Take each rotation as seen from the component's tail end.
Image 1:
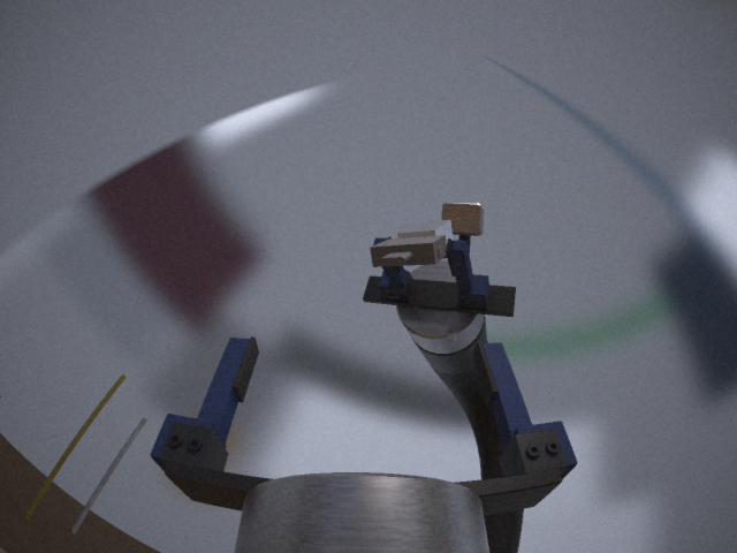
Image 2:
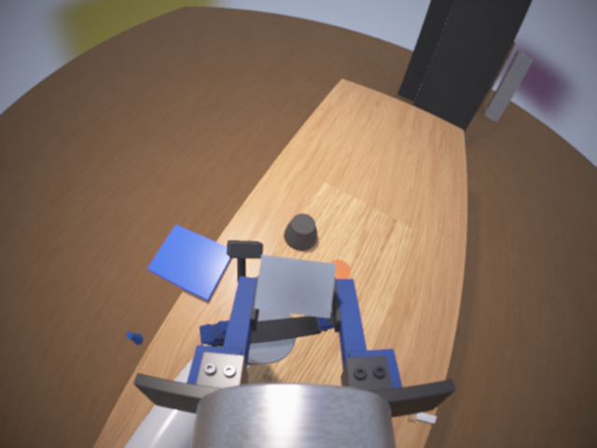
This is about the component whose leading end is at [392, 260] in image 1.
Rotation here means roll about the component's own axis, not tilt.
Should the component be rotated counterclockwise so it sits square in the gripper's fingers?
yes

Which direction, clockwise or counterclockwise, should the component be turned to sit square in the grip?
counterclockwise
